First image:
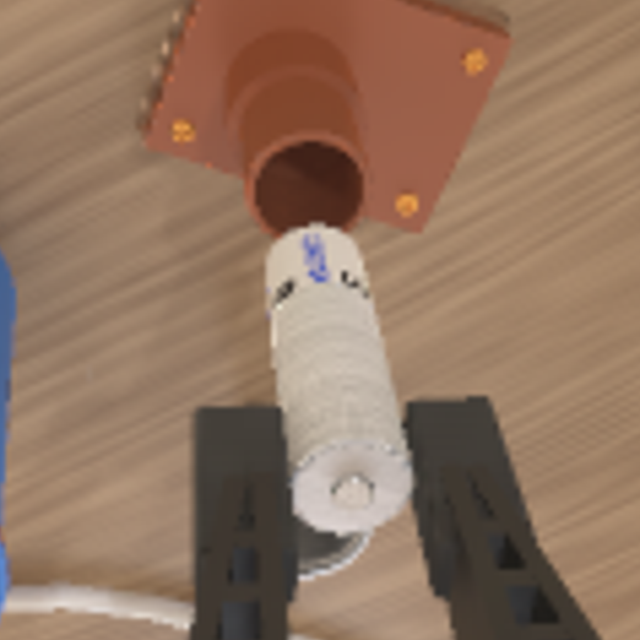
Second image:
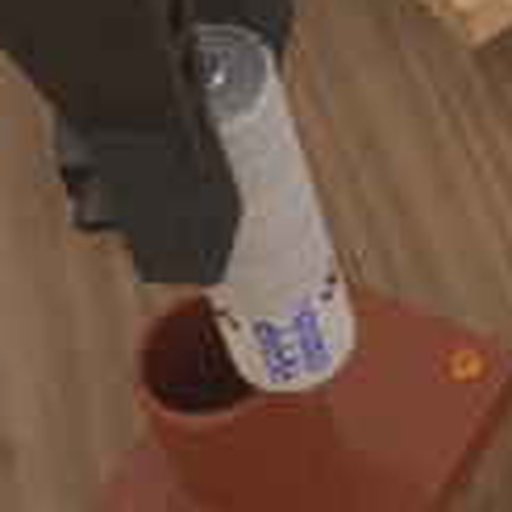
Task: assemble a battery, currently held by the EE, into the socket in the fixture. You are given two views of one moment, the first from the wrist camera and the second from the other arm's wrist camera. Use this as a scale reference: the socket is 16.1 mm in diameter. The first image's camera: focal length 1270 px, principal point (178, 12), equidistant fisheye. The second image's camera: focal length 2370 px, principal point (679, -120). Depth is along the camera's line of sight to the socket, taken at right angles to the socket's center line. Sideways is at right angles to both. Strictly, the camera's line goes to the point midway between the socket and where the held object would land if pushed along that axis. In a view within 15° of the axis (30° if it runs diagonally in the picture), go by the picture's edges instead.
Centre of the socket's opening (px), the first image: (309, 191)
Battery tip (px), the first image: (313, 267)
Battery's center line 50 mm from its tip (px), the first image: (351, 489)
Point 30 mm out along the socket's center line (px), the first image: (330, 301)
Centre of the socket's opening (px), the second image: (208, 353)
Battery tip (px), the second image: (294, 339)
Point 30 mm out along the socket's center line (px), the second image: (150, 209)
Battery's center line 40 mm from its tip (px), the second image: (222, 136)
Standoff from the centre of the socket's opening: 3.4 mm
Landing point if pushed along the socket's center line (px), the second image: (299, 354)
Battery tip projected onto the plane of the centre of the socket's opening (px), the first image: (311, 255)
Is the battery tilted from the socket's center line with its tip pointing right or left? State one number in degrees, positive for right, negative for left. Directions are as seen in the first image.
0
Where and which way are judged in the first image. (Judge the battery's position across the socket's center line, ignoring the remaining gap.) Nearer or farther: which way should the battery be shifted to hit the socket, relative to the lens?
Nearer
